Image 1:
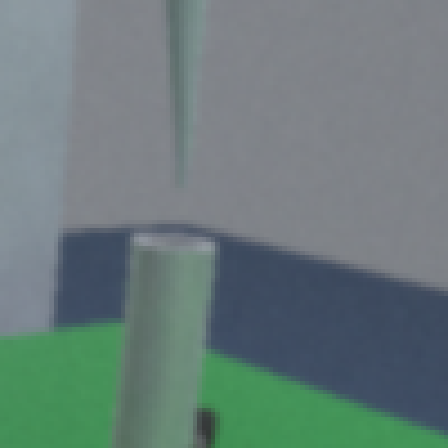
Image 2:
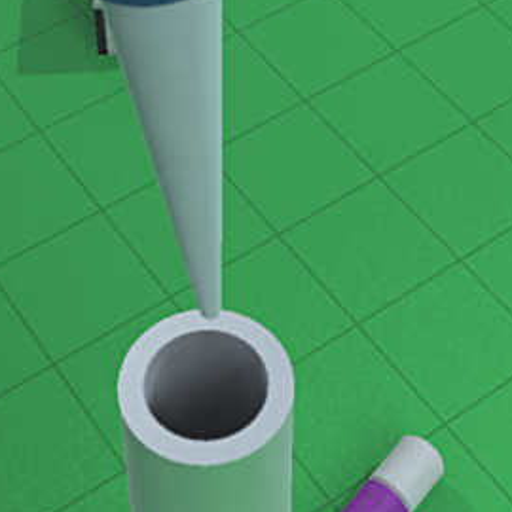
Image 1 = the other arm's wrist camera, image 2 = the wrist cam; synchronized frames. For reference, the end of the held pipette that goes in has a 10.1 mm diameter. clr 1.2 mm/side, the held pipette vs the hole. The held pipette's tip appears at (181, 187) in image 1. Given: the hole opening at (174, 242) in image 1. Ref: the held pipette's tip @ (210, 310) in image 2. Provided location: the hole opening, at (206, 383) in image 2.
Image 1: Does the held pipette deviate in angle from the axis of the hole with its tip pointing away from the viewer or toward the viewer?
Away

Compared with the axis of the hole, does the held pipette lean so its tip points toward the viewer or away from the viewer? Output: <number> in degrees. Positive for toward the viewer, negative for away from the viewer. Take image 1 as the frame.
-2

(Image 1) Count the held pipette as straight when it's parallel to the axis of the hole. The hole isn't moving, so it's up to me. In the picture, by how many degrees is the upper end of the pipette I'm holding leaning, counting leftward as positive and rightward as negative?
3°

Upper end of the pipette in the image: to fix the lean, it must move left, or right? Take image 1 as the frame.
right

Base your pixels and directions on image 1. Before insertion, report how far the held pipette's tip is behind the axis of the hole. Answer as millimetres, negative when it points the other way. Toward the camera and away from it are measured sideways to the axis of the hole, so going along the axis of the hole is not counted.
1
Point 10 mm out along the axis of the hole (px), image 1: (178, 194)
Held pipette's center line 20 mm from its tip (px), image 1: (184, 91)
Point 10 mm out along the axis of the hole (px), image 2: (203, 325)
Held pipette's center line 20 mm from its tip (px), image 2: (190, 179)
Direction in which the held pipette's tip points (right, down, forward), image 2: [0.07, 0.73, 0.68]
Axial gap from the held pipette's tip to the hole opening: 12 mm
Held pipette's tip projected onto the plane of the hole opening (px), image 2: (213, 378)
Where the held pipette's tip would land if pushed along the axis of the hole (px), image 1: (176, 241)

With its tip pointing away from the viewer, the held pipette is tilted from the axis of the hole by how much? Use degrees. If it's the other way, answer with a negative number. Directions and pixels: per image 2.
1
